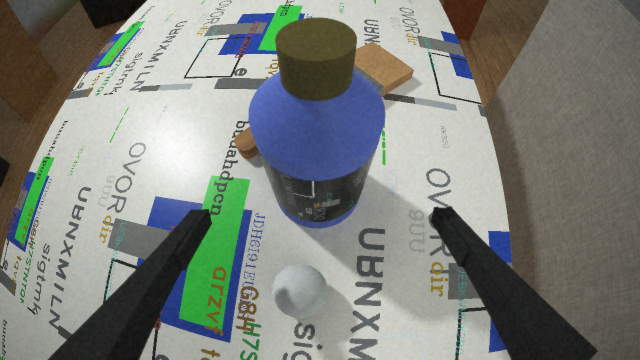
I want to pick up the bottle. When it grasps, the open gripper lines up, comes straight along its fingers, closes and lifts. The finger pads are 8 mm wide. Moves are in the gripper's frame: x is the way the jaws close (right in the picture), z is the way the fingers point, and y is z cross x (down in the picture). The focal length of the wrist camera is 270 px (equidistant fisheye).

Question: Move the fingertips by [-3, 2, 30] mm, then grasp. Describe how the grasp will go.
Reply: It slips out as the fingers close.

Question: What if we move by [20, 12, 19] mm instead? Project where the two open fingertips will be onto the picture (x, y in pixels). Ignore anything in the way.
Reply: [262, 217] and [447, 213]

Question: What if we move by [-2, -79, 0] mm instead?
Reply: [184, 32] and [450, 30]
